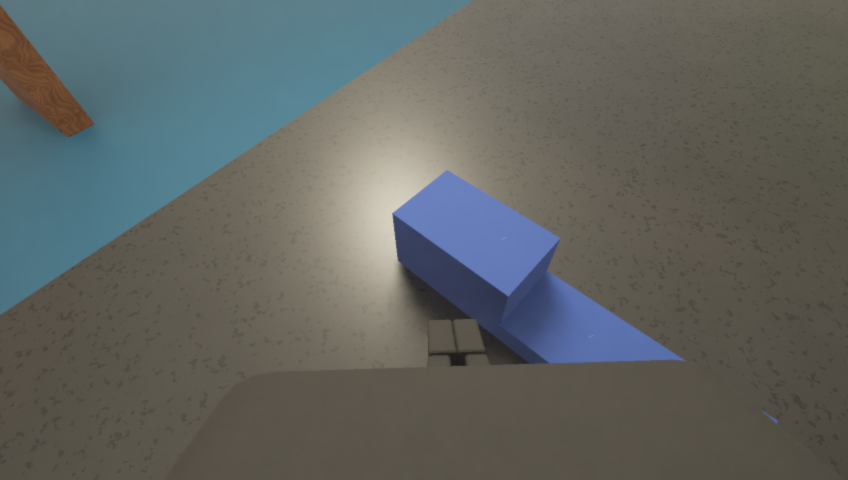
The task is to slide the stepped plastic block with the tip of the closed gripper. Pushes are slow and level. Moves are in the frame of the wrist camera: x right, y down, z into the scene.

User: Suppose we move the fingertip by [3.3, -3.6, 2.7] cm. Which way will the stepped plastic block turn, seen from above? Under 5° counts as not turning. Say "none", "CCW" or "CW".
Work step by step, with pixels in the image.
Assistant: The push goes from [452, 337] to [524, 239].
In the image, it goes mostly up.
The center of mass is at [517, 289]. Projected to the push's height, it's at [524, 270].
The push's line passes left of the center of mass.
Pushing up, left of the center of mass, turns it clockwise.
Answer: CW

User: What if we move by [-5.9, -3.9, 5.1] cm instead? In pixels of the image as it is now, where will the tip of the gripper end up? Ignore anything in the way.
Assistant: [325, 234]

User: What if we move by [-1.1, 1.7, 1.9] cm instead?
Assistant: [423, 366]
